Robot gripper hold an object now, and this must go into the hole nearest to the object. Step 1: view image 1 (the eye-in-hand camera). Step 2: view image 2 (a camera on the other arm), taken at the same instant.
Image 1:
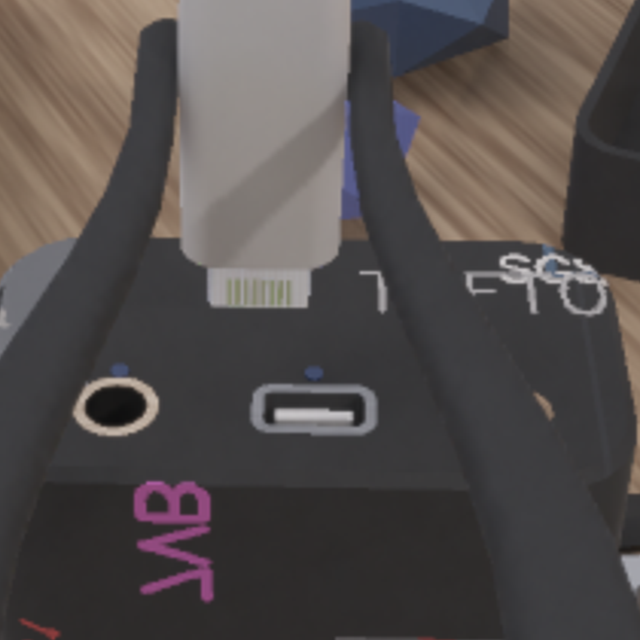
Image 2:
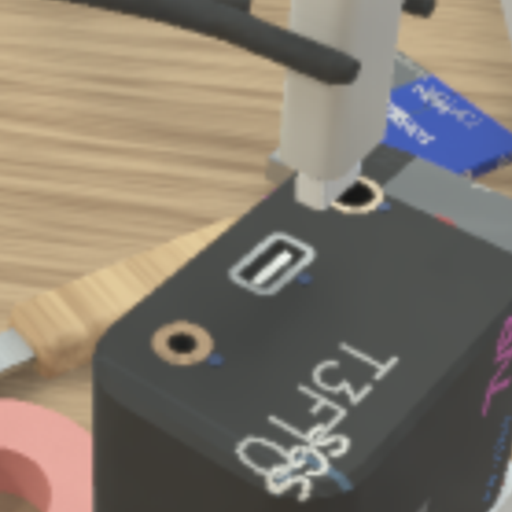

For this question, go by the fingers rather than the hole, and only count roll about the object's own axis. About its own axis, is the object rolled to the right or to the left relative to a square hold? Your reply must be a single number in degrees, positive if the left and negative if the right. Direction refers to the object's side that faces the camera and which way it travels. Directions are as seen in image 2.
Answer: 0

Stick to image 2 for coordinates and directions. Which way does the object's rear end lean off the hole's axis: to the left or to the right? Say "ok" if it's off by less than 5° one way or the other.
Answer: ok

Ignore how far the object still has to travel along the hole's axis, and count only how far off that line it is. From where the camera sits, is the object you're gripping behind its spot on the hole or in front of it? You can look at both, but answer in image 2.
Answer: Behind

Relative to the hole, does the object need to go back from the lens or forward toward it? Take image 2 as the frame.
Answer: Forward toward the lens, 3.1 mm.
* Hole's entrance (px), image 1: (314, 409)
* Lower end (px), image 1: (258, 294)
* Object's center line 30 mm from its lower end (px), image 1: (263, 50)
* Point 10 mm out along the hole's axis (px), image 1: (315, 338)
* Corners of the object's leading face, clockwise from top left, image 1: (210, 280), (307, 281), (308, 310), (209, 308)
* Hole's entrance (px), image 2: (272, 264)
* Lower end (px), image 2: (327, 188)
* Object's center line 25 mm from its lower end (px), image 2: (343, 37)
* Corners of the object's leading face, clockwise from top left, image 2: (293, 200), (333, 164), (361, 176), (321, 213)
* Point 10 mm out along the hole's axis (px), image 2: (277, 209)
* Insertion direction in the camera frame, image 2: [-0.01, 0.80, 0.61]
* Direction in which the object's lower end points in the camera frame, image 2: [0.01, 0.79, 0.61]
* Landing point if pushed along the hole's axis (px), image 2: (319, 255)
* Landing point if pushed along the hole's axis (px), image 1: (259, 382)

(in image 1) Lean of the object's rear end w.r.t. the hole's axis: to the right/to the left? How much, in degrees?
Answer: Right, 1°

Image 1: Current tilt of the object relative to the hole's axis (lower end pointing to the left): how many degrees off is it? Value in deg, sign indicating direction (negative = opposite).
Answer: 1
